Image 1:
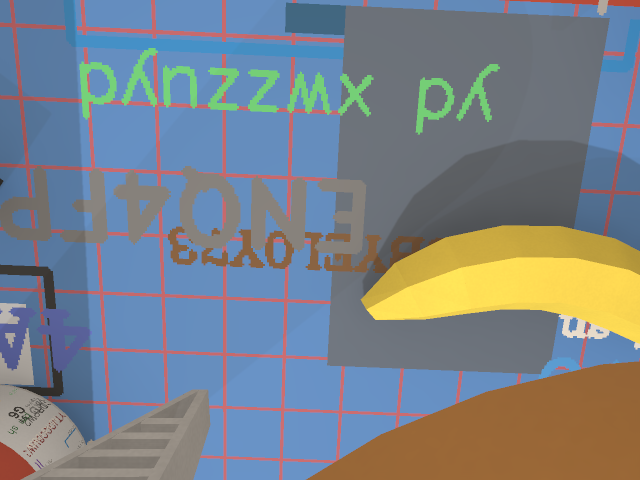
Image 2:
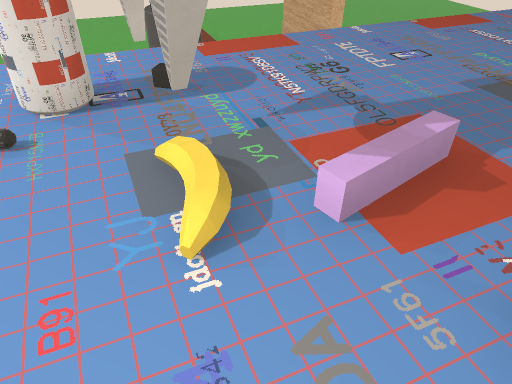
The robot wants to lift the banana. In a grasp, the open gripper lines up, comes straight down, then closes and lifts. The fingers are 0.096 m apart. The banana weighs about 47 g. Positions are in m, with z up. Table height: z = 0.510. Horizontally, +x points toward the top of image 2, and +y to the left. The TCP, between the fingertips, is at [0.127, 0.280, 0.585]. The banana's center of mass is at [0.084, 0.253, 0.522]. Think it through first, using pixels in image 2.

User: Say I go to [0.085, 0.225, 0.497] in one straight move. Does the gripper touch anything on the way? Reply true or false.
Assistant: Path of the gripper's tip: [156, 60] to [241, 208]
Height above the table: 0.075 m to -0.013 m
After 0.096 m, a finger hits the table at [268, 232].
Answer: true
